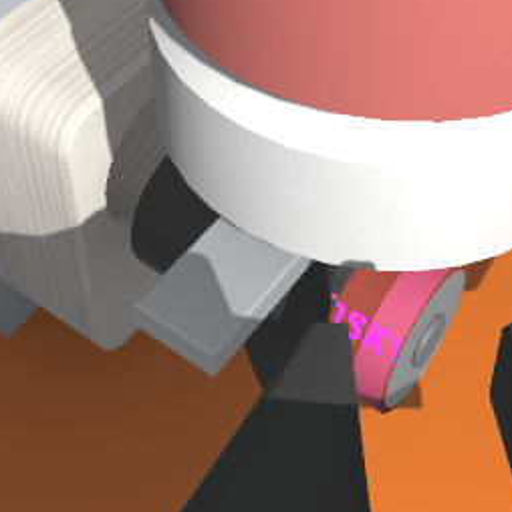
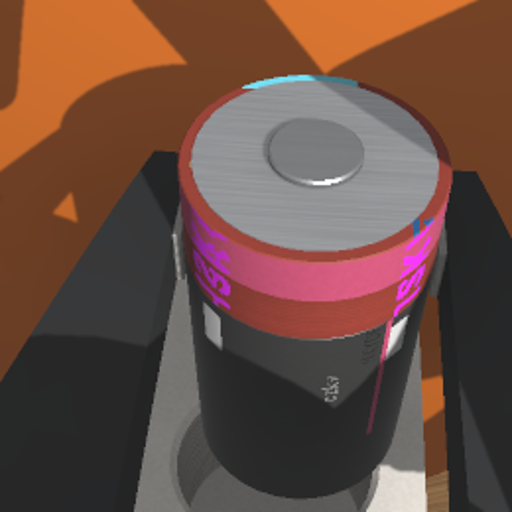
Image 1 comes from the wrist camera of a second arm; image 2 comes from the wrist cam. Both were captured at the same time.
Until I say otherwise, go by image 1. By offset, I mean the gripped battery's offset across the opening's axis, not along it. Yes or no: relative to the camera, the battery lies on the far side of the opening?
Yes
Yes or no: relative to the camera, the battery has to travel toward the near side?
Yes
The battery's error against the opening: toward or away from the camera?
Away
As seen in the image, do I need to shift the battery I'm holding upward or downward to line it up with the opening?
upward
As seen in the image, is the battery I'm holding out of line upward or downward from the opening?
downward
